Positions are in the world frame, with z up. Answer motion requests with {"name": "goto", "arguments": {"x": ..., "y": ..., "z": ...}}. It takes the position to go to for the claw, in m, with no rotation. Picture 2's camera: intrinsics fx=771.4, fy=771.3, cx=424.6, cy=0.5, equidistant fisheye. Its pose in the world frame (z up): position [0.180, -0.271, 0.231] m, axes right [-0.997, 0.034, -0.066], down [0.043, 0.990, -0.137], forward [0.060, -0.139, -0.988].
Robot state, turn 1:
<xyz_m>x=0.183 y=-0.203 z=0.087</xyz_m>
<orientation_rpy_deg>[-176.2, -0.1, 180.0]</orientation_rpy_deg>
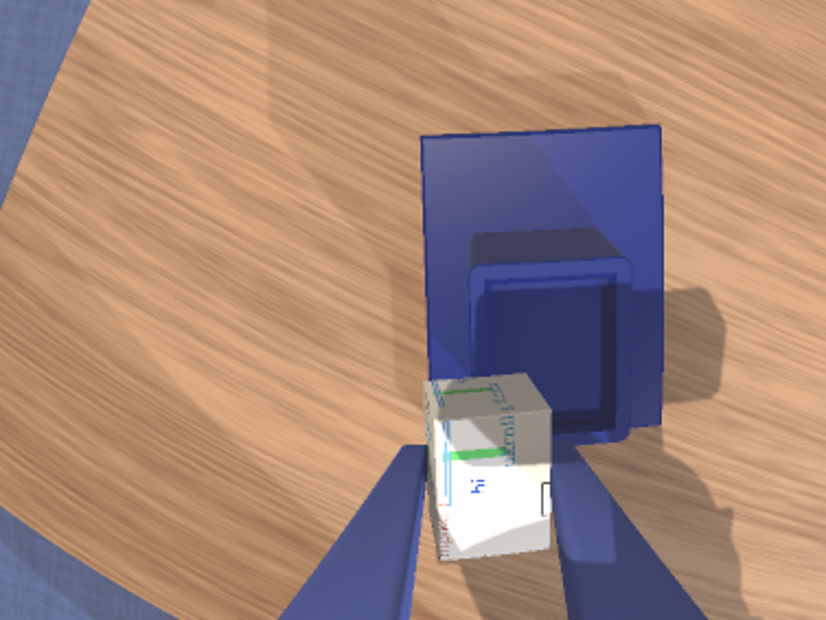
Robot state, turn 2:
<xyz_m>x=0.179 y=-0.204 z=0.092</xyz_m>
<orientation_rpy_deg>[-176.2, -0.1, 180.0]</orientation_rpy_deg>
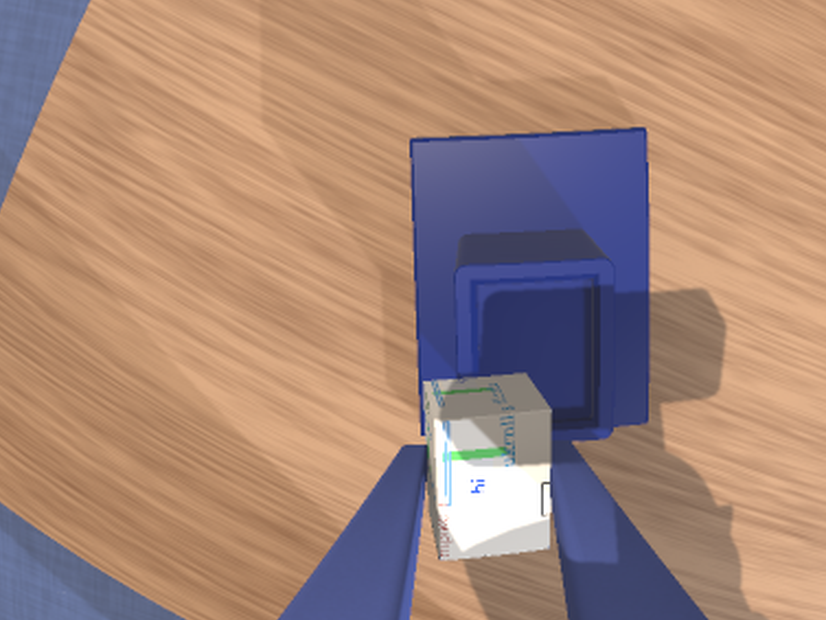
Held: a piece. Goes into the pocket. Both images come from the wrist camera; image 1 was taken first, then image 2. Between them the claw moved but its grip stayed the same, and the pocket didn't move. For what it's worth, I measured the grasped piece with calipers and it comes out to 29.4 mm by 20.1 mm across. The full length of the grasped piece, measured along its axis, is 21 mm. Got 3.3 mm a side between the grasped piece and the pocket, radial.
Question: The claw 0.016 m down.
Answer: {"name": "goto", "arguments": {"x": 0.179, "y": -0.204, "z": 0.076}}
